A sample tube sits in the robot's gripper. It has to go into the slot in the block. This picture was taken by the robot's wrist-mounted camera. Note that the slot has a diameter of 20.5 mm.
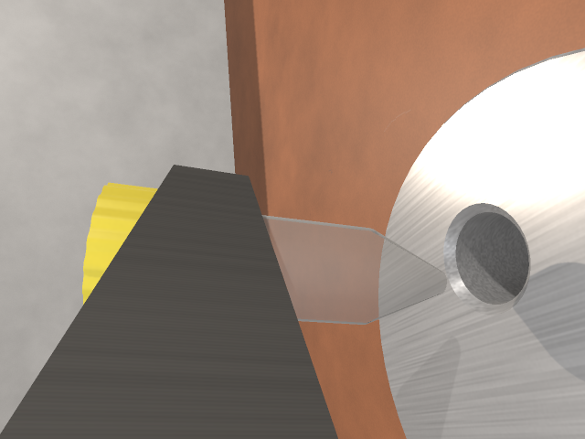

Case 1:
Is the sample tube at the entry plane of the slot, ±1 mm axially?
No
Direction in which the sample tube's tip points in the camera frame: [0.96, 0.11, 0.25]

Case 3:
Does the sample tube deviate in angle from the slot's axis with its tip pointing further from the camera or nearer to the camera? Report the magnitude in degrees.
6.0° nearer

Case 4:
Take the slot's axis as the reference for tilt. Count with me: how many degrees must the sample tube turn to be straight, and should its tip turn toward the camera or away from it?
6.0 degrees, away from the camera.
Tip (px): [440, 282]
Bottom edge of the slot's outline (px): [488, 305]
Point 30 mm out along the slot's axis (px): [363, 268]
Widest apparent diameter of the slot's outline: 94 px
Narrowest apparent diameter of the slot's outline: 71 px

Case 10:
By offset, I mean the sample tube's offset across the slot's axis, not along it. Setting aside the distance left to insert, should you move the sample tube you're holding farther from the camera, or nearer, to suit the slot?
Nearer

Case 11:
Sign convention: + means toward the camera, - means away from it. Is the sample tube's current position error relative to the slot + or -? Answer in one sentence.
The error is -.
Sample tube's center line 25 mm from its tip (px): [328, 272]
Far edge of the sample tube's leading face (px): [433, 282]
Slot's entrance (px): [481, 258]
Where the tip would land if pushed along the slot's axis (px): [479, 278]
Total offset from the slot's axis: 4.4 mm
